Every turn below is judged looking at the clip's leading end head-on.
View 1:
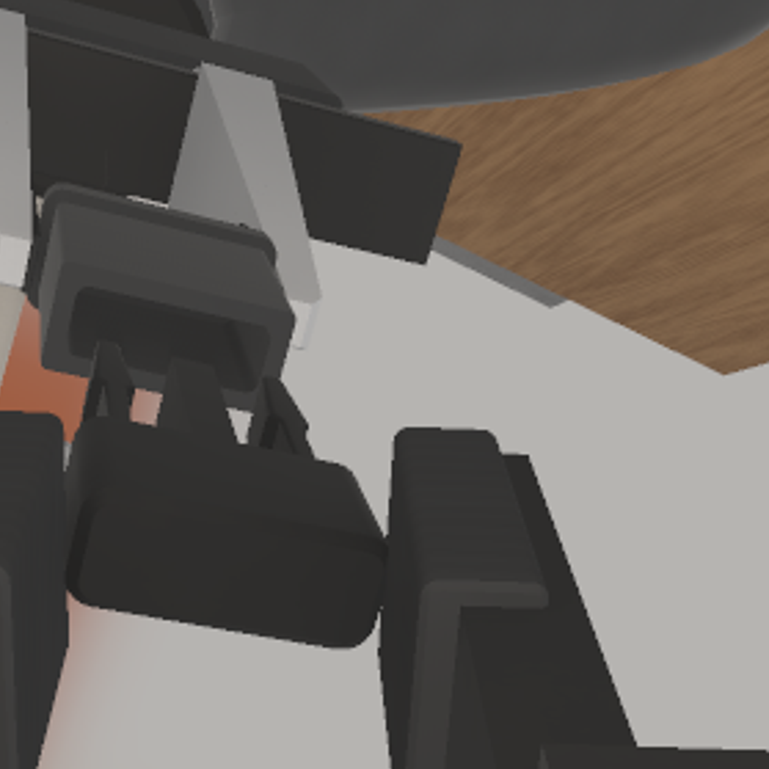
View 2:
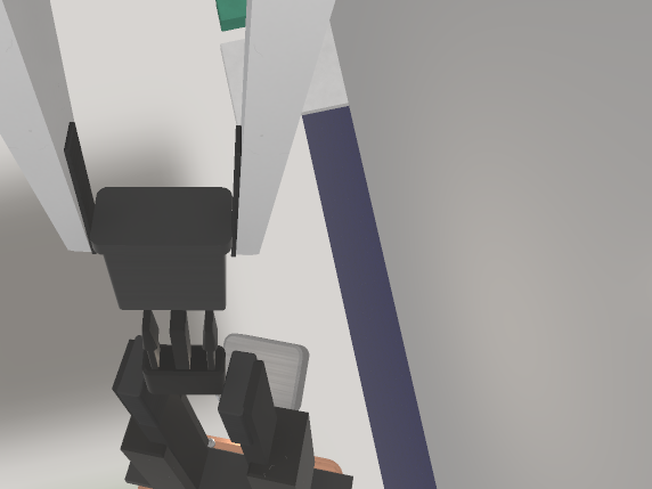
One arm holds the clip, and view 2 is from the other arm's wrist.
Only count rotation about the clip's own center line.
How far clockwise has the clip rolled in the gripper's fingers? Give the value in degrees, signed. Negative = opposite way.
-13
